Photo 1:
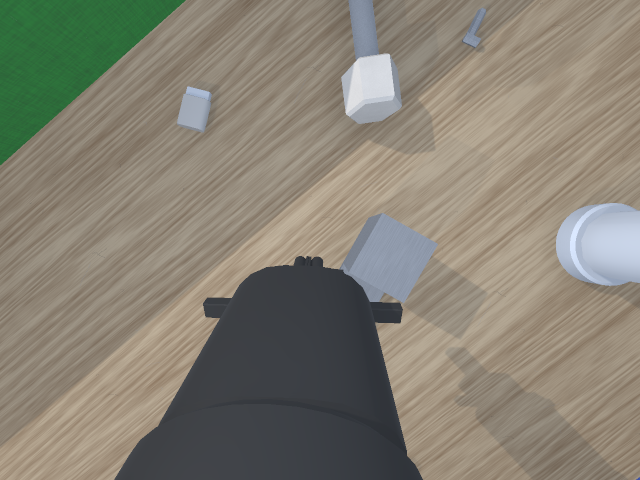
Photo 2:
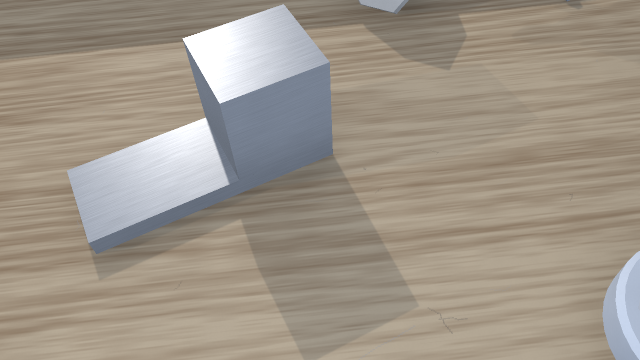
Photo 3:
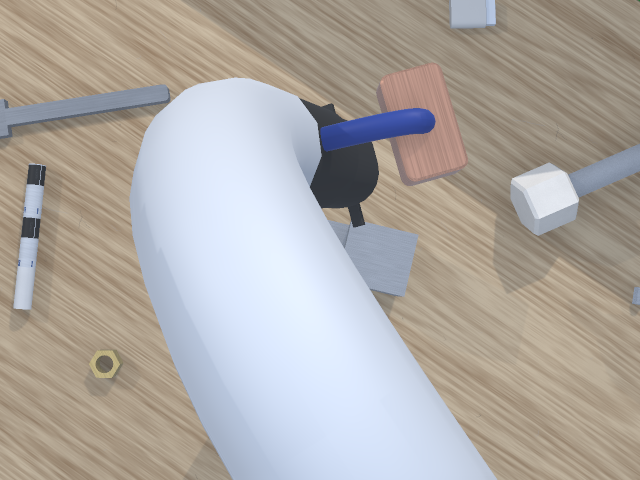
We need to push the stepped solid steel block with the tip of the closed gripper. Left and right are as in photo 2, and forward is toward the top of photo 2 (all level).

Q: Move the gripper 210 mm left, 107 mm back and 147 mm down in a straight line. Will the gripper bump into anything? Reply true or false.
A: true
